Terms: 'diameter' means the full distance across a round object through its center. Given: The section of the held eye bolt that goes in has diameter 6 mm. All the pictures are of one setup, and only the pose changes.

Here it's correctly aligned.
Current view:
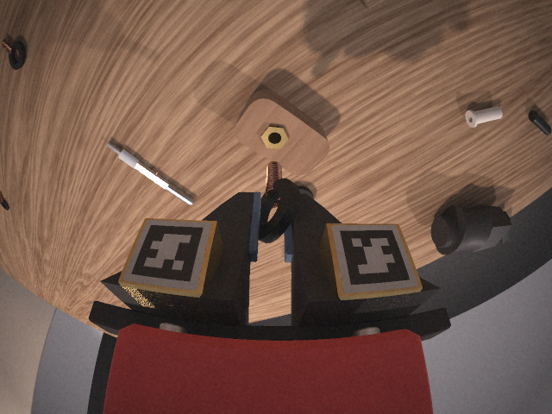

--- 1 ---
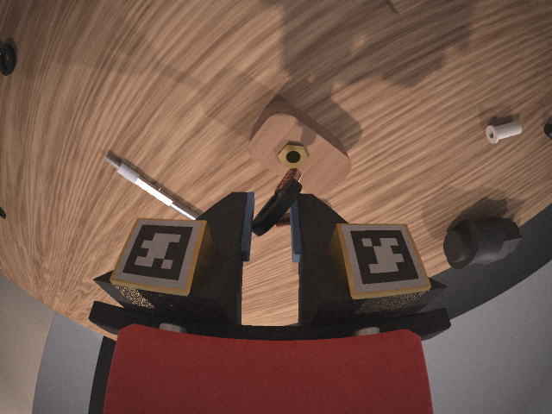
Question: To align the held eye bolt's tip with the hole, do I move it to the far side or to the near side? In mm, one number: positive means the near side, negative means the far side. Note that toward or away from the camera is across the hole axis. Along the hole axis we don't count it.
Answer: +1.3

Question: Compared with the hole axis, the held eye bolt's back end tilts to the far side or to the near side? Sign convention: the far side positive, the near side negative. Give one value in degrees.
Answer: -12

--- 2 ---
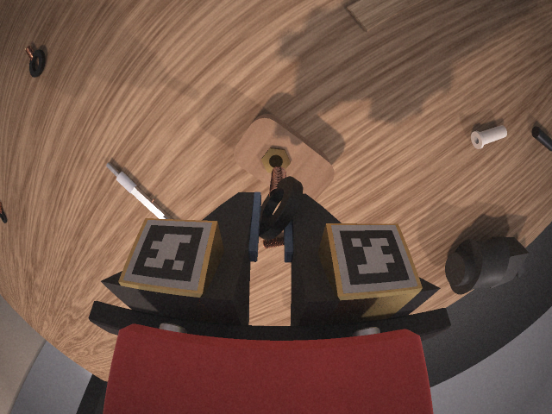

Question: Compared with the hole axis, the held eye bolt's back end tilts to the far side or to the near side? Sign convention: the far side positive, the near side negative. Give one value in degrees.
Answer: +7

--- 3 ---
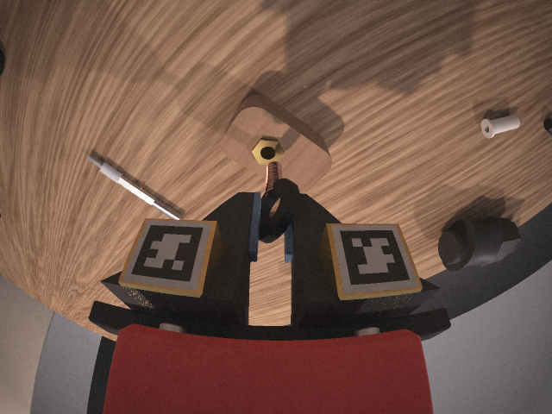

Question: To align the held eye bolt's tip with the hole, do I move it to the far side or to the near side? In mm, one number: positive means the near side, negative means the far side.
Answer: +2.5

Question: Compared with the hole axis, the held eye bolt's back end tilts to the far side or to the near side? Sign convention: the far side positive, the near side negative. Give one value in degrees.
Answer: 0

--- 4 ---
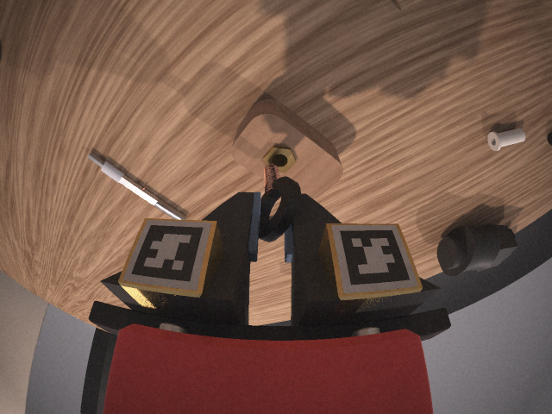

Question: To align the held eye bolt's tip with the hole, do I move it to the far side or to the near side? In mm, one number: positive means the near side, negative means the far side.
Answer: +2.6

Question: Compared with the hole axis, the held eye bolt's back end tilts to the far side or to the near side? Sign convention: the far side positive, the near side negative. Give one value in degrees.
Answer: -7

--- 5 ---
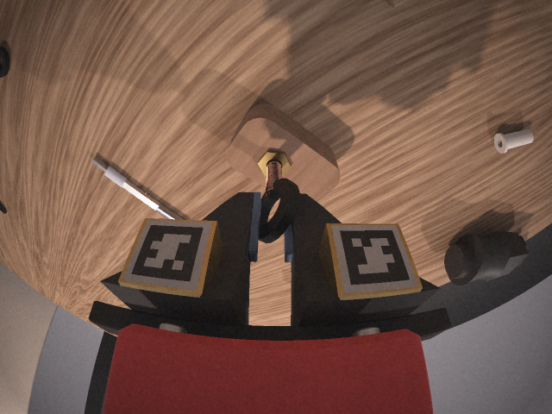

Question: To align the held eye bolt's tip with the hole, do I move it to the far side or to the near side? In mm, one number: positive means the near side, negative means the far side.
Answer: +0.2

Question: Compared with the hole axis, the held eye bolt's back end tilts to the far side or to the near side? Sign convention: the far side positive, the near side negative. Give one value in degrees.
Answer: 0
